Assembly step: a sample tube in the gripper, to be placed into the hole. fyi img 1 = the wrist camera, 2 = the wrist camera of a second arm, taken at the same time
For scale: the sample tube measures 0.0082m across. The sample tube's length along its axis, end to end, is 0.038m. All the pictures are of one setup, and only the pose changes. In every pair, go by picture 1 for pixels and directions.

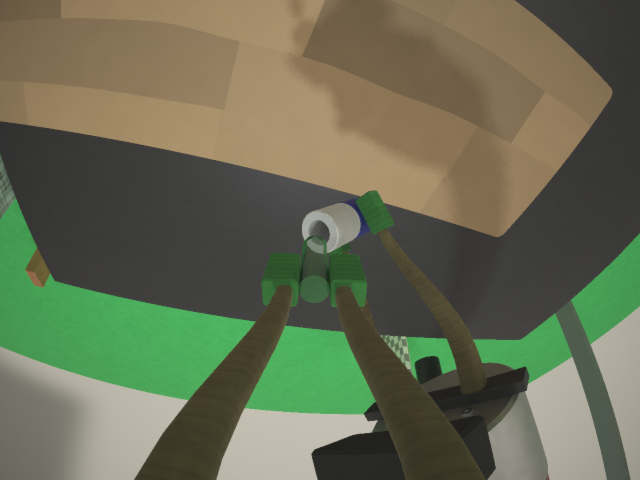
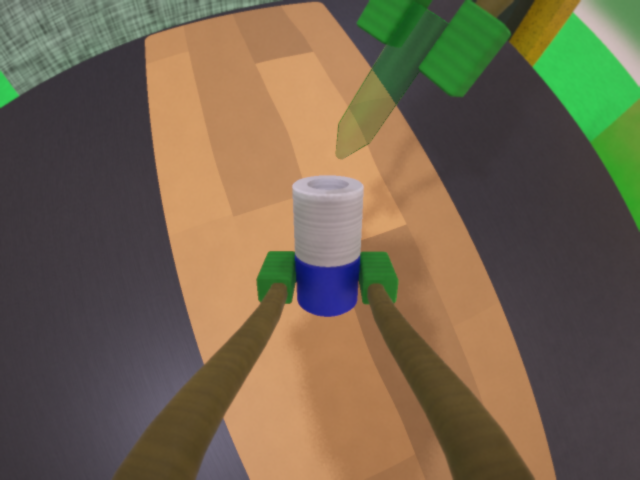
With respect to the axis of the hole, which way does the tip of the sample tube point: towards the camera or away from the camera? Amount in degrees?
31° away

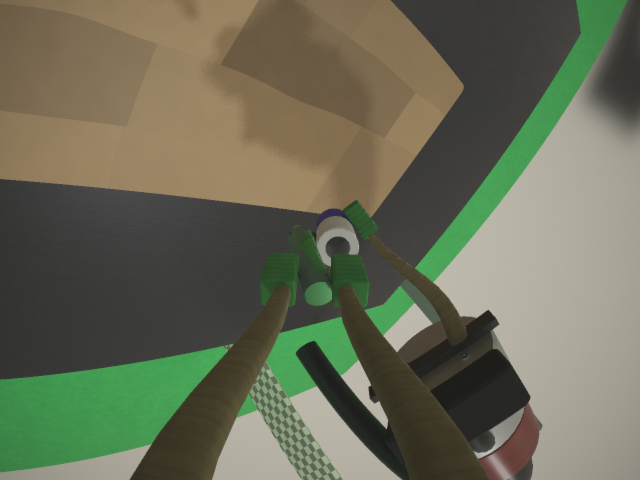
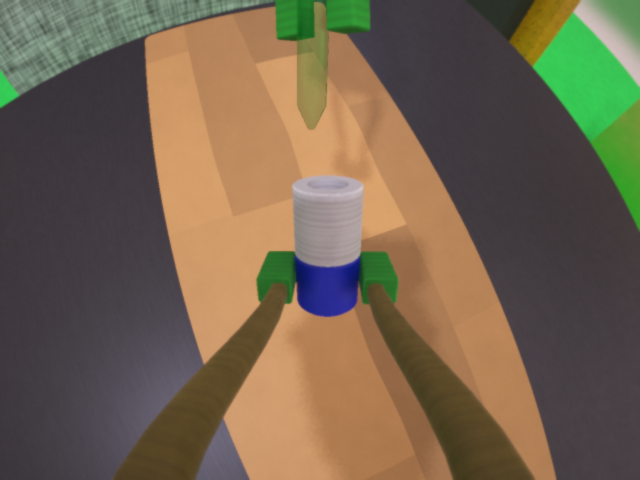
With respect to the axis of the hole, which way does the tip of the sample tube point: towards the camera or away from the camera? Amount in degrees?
12° towards

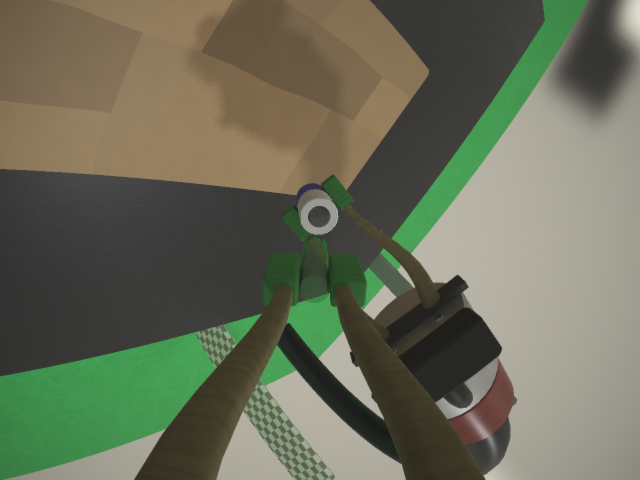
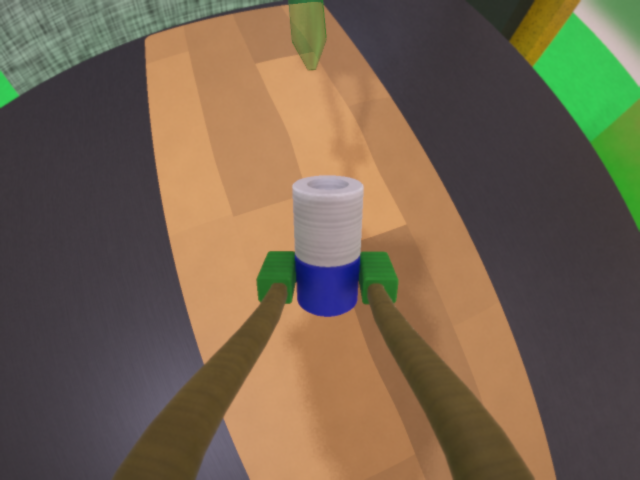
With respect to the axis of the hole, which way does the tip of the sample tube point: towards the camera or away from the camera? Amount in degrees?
3° away

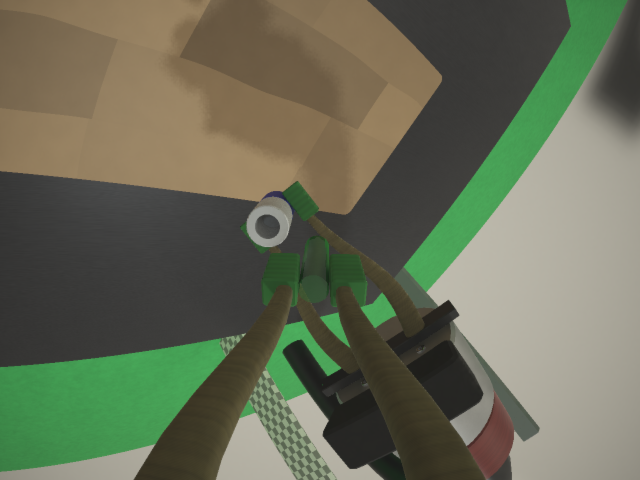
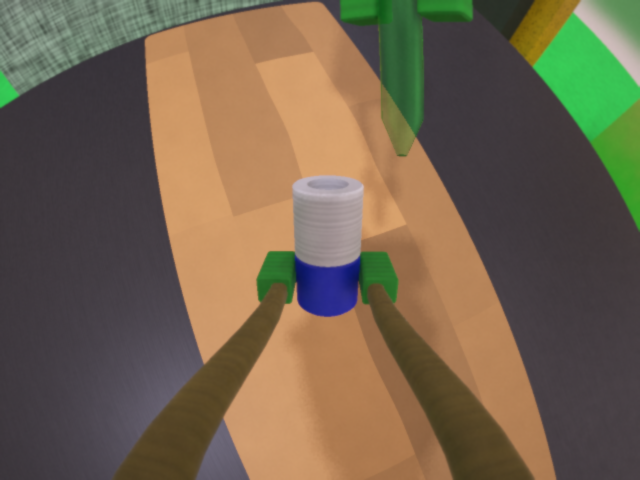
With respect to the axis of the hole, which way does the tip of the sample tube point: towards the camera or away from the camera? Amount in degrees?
2° towards

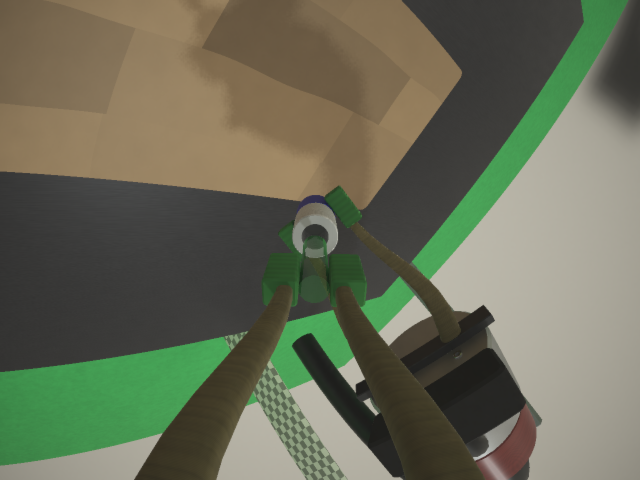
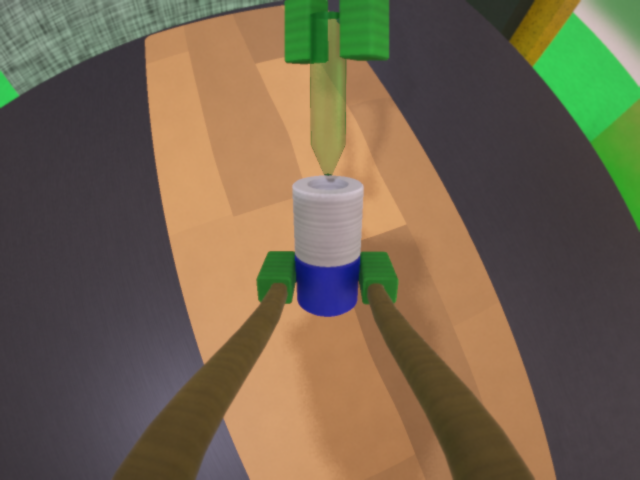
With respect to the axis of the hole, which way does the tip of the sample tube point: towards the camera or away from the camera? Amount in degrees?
0°

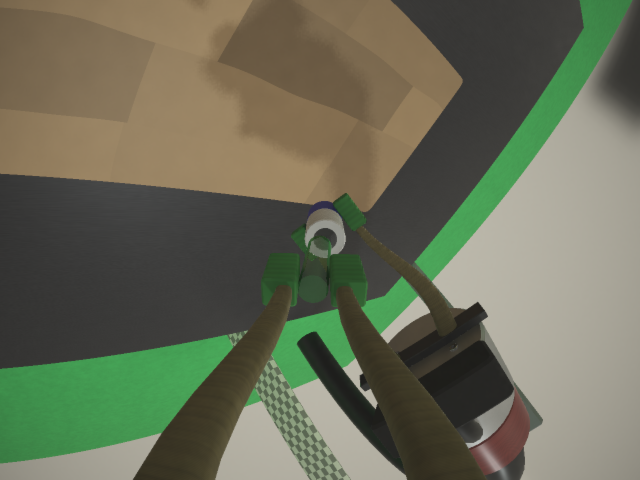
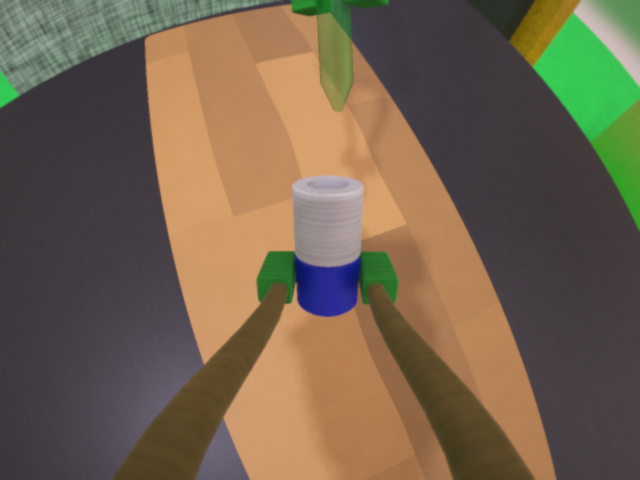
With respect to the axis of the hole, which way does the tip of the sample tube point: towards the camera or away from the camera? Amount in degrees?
0°
